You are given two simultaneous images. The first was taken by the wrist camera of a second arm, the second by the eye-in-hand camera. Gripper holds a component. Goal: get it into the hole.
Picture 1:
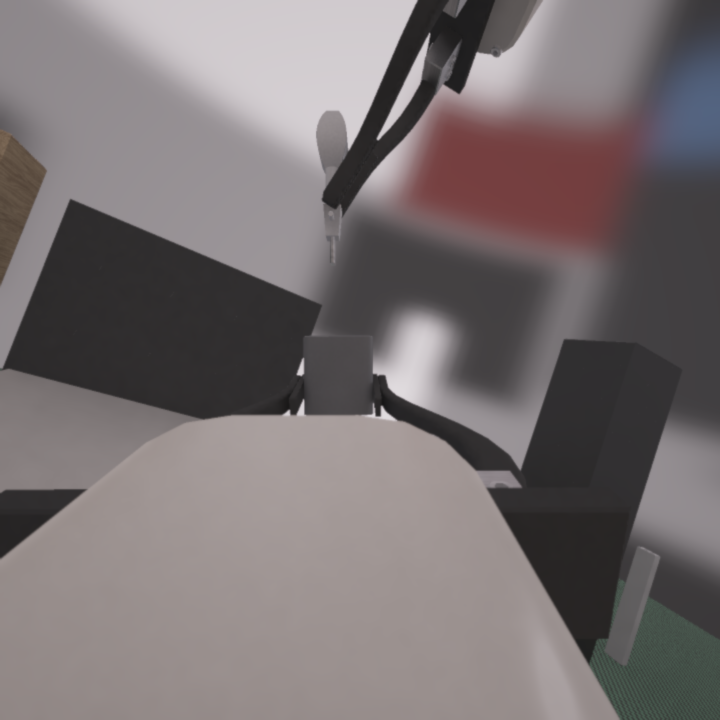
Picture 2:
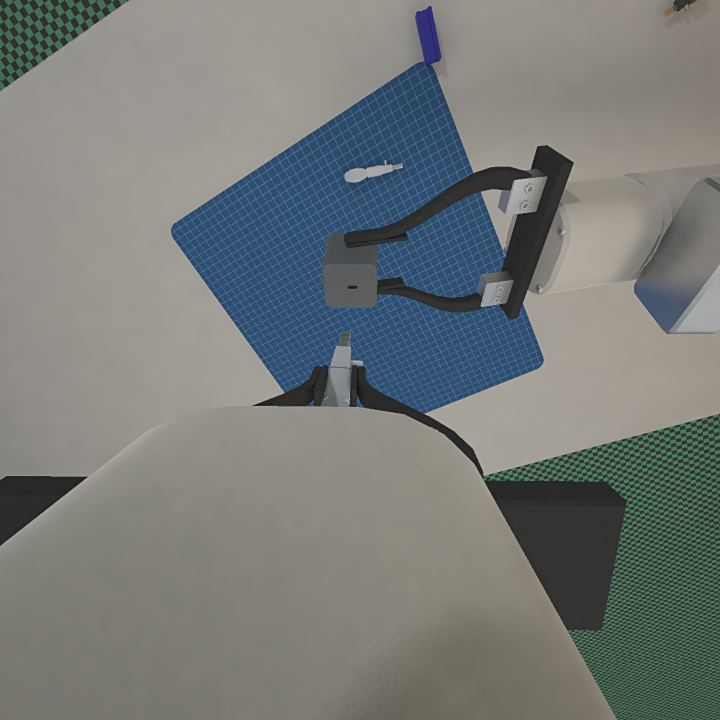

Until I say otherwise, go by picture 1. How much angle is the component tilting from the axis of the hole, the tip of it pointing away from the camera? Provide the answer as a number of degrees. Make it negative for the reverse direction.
-2.1
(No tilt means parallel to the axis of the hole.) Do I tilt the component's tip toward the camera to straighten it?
No.
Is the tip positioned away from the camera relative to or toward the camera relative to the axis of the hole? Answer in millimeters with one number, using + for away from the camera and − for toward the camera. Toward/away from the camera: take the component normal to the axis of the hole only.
2
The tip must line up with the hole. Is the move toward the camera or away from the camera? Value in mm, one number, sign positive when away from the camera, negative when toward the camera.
-2
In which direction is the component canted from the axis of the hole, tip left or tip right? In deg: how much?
0.2° left
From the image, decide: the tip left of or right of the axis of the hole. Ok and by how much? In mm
3 mm left
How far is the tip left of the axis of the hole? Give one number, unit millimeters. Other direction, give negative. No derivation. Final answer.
3
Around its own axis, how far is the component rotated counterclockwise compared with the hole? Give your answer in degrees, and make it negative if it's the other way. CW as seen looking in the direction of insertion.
-1.3
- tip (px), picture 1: (332, 264)
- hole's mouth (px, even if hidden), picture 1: (340, 337)
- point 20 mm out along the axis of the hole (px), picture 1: (340, 286)
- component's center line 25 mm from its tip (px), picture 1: (332, 202)
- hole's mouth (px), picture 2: (352, 287)
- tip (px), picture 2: (345, 333)
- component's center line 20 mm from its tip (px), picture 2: (341, 367)
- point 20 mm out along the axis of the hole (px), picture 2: (350, 314)
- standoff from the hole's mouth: 29 mm
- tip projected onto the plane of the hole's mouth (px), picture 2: (349, 292)
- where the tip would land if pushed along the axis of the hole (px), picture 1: (333, 338)
